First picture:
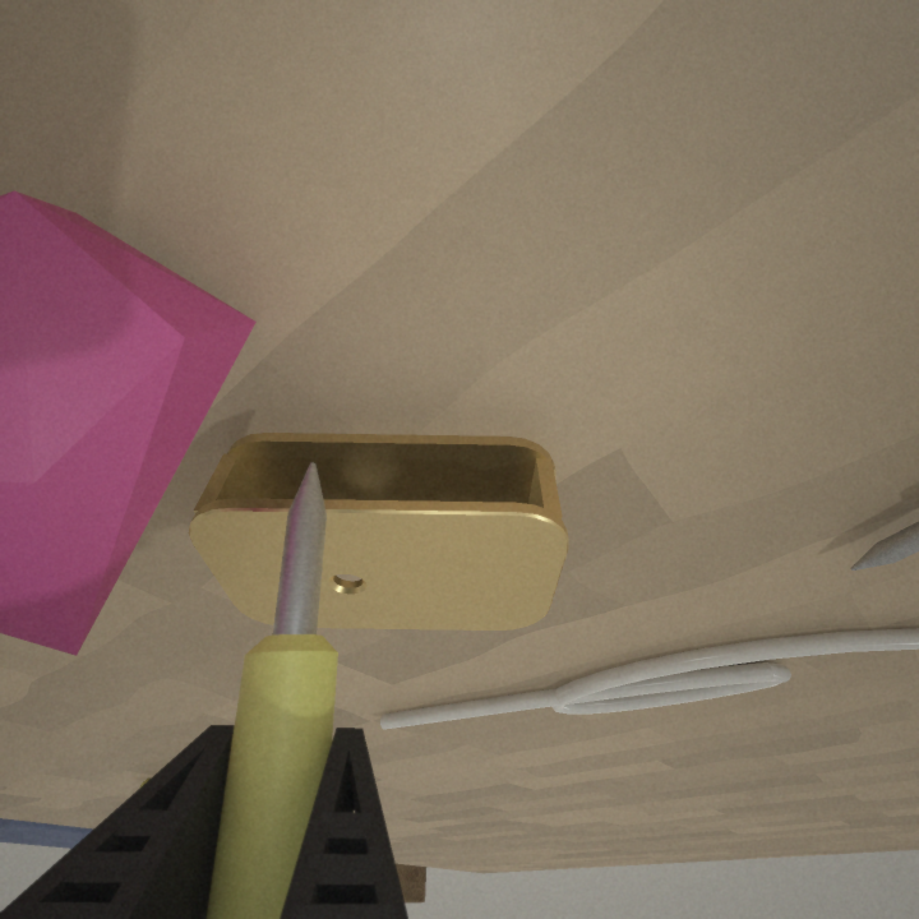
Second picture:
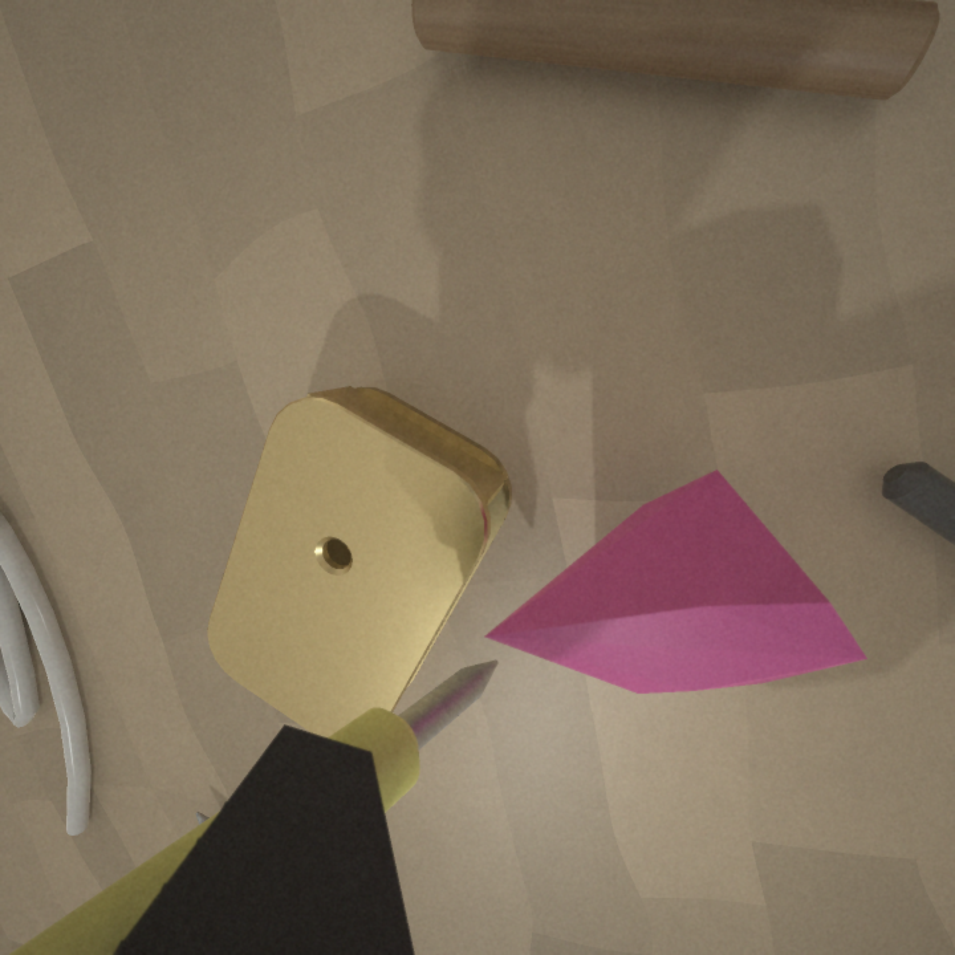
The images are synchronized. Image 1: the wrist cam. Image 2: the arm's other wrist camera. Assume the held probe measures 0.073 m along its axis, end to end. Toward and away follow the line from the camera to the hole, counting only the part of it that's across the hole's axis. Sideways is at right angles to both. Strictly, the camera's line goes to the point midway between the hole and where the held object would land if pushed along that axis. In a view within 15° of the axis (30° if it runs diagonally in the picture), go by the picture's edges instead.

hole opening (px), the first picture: (347, 584)
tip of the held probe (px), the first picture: (312, 463)
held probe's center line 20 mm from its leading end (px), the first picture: (298, 604)
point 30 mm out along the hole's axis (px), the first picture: (312, 758)
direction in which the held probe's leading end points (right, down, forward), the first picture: [-0.04, -0.90, 0.43]
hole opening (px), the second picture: (333, 556)
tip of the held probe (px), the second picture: (496, 662)
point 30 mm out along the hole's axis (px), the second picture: (200, 656)
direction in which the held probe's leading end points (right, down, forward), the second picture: [0.57, -0.12, 0.81]
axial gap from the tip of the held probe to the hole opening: 0 mm
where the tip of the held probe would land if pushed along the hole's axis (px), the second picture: (496, 661)
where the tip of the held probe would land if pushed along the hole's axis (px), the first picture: (313, 462)

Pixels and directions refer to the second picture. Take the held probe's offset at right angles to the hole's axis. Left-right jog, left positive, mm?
34 mm

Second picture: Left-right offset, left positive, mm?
-34 mm

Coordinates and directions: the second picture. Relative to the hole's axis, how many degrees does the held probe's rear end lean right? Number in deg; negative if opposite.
-19

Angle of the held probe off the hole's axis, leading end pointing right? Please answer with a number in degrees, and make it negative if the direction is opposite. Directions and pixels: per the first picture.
-9

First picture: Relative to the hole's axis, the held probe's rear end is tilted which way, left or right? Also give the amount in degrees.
right, 9°
